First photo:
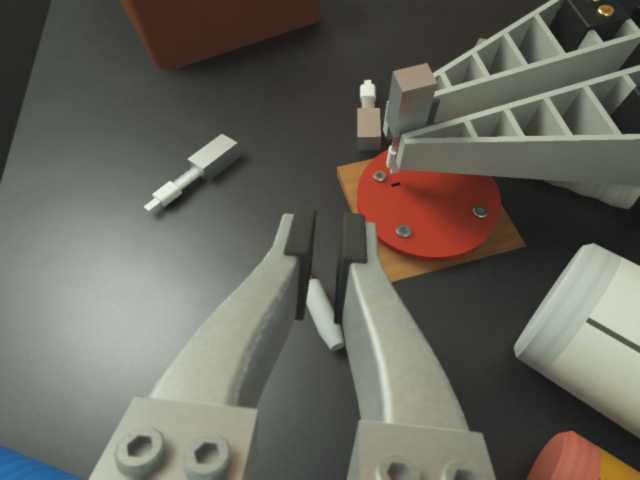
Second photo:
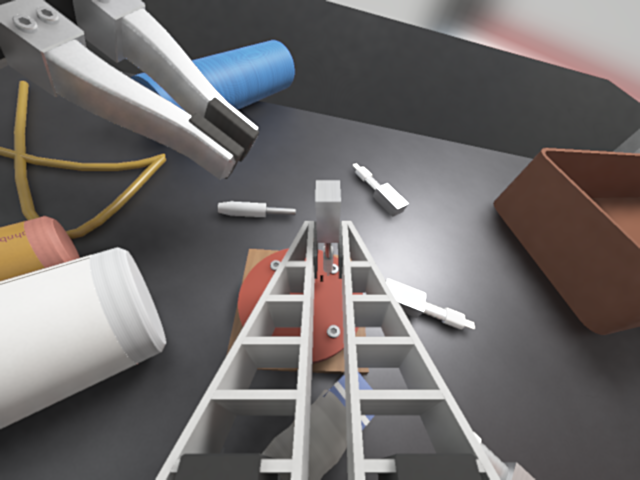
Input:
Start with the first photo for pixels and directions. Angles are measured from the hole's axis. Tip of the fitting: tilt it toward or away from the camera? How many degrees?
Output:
Toward, 7°

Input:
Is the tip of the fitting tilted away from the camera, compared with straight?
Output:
Yes

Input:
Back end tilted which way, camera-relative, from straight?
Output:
Toward the camera.

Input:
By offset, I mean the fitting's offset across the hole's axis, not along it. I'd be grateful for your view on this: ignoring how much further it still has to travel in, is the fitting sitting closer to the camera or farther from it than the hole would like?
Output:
farther

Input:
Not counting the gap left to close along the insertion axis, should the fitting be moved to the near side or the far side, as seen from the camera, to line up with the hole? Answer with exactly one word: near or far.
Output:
near

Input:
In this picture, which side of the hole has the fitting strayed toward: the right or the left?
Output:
It has strayed toward the left.

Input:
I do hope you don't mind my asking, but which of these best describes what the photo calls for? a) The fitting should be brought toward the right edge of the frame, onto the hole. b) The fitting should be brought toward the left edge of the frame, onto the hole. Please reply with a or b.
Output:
a

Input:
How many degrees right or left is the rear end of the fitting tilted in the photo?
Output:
2° right.

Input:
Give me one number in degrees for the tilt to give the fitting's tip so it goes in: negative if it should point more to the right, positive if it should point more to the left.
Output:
-2°

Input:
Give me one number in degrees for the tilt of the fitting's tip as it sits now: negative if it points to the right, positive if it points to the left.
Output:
+2°
